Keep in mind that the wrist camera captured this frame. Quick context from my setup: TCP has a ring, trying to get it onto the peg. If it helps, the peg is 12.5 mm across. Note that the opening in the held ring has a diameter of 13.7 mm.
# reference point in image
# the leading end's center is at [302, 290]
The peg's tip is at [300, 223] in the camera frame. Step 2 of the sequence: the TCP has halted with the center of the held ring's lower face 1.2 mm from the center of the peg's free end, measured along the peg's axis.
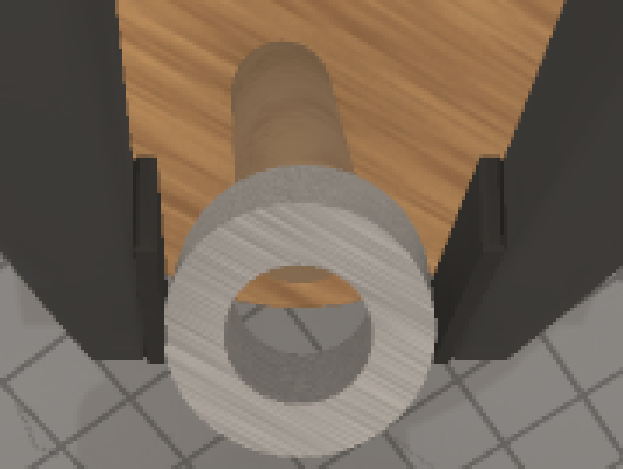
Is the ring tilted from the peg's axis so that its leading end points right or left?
right

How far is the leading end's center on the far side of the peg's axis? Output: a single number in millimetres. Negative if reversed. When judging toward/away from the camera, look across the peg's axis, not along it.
+6.3

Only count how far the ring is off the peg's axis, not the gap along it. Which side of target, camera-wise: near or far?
Far.

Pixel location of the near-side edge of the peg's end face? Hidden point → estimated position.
[291, 160]

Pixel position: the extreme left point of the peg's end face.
[237, 233]

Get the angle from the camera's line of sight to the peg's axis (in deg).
20°

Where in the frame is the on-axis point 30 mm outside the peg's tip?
[320, 356]

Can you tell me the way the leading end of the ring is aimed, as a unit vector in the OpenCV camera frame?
[0.09, -0.55, 0.83]

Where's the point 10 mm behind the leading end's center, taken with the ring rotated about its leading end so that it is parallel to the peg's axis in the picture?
[307, 332]
